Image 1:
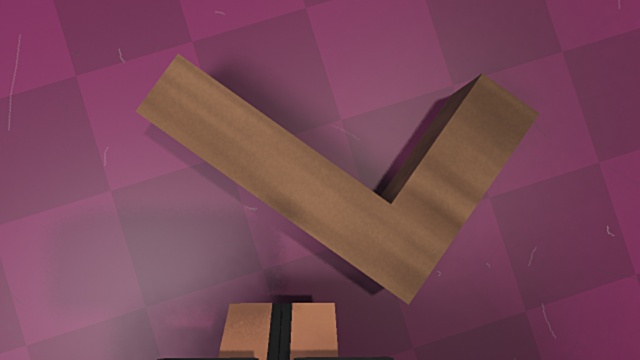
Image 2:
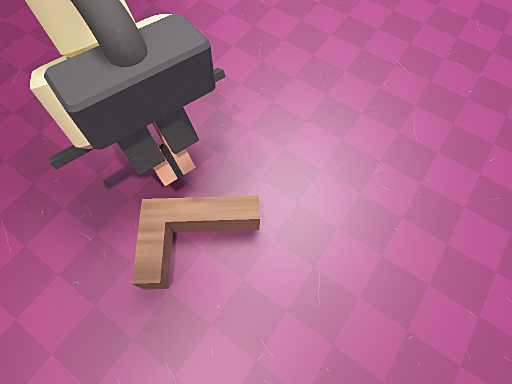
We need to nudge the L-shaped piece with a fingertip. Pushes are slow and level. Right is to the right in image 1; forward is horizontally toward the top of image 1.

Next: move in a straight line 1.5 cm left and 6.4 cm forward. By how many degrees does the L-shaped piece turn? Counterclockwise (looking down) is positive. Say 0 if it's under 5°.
-30

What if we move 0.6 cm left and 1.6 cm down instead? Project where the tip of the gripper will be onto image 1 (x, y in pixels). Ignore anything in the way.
[265, 300]
